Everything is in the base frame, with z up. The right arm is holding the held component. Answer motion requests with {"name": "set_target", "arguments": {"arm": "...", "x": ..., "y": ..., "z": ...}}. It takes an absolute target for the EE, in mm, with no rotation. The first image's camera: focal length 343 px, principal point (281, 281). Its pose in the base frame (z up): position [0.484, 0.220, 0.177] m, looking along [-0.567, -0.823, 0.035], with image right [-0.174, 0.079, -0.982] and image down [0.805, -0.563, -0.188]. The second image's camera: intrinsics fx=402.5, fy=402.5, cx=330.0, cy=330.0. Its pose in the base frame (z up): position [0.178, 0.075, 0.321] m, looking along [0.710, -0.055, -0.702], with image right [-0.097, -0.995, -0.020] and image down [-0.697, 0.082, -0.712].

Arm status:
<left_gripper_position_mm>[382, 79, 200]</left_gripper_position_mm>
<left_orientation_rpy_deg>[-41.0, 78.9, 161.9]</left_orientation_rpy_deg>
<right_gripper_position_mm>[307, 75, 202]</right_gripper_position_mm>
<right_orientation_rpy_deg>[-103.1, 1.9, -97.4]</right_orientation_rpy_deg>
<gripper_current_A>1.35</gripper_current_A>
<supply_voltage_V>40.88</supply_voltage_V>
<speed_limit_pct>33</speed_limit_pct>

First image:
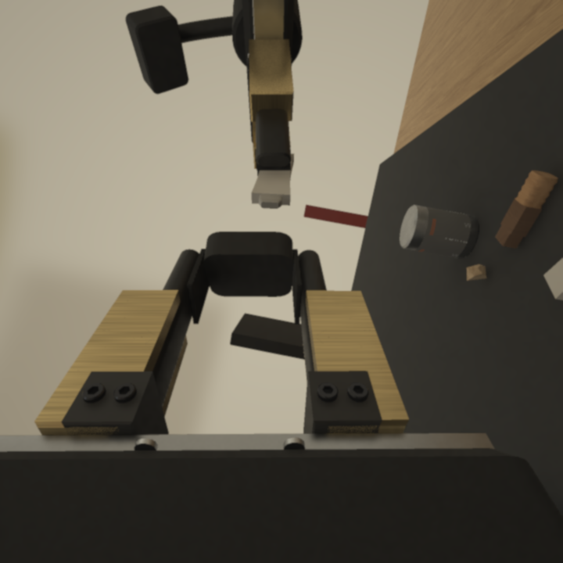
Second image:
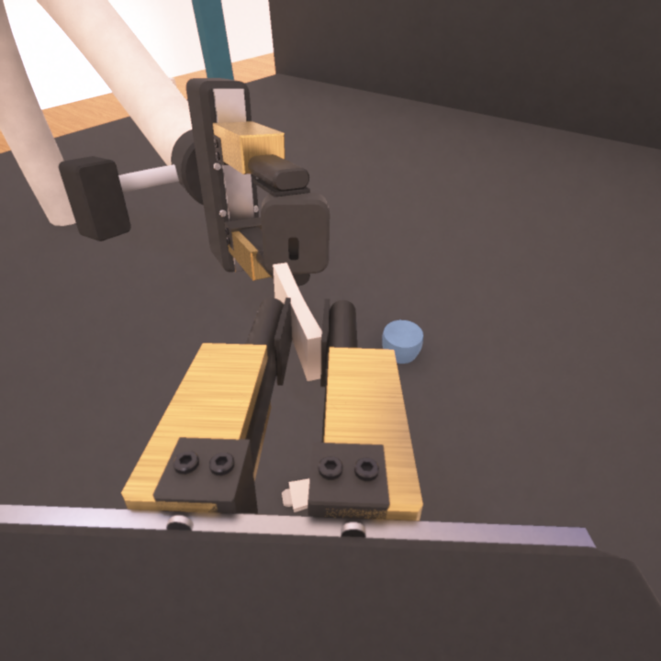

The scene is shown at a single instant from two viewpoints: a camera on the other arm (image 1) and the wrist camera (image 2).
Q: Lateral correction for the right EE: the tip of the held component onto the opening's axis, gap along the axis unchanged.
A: {"name": "set_target", "arguments": {"arm": "right", "x": 308, "y": 66, "z": 206}}
